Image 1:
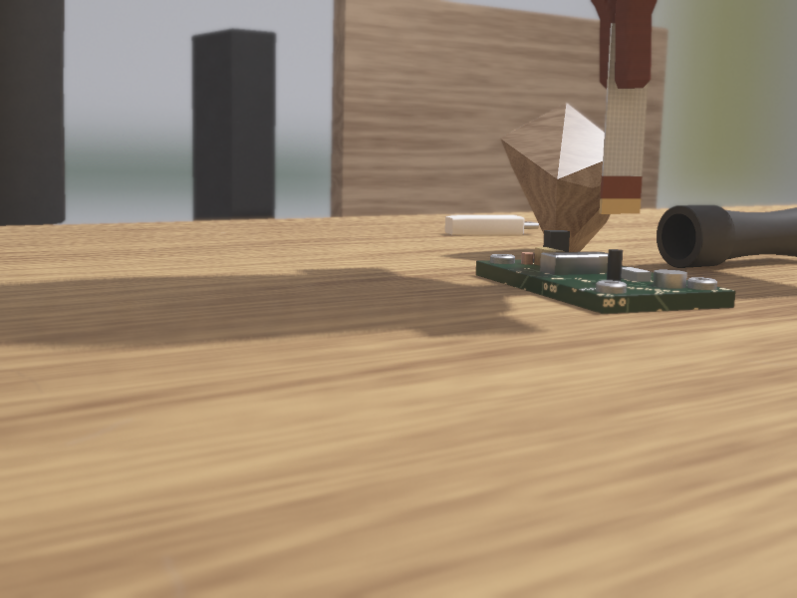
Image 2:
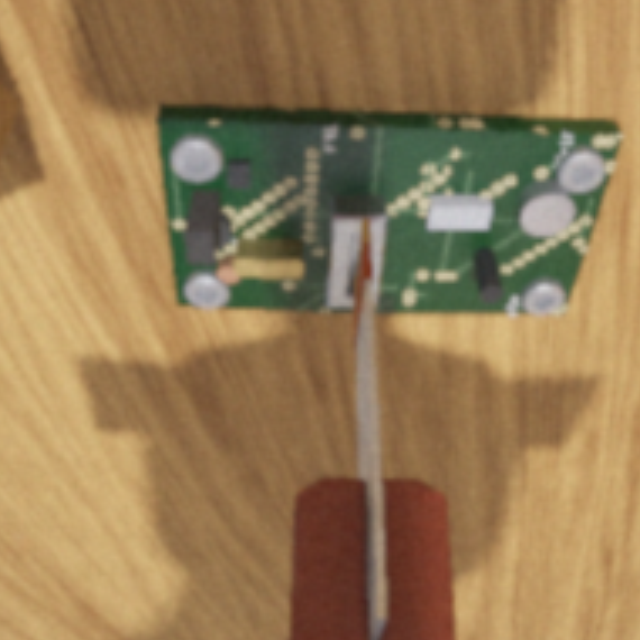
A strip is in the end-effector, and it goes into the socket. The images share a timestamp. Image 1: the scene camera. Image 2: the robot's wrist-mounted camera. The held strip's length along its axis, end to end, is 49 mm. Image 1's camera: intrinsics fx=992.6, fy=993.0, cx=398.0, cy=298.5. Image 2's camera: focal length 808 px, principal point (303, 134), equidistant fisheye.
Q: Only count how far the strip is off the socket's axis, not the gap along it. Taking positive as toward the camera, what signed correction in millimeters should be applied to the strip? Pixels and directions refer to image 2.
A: -12.2 mm

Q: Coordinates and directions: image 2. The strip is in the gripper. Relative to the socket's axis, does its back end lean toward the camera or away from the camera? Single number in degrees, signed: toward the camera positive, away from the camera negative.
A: 0

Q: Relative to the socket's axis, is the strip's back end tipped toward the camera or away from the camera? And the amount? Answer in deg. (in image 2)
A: 0°
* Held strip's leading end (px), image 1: (619, 213)
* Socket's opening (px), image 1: (578, 253)
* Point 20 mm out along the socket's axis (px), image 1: (582, 176)
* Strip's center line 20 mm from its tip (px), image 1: (624, 137)
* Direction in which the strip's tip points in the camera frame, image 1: [-0.03, 0.99, 0.16]
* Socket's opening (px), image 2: (355, 266)
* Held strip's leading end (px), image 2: (361, 255)
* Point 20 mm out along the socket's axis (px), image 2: (359, 377)
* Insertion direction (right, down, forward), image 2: [0.03, -0.58, 0.81]
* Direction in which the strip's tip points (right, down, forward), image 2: [0.03, -0.58, 0.81]
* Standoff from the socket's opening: 10.3 mm
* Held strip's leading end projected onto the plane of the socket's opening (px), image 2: (359, 201)
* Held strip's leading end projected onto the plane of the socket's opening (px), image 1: (617, 252)

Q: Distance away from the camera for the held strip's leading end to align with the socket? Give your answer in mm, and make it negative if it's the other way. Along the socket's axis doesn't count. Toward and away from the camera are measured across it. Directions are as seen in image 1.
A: -7.1

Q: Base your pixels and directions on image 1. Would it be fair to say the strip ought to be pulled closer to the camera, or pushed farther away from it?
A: pulled
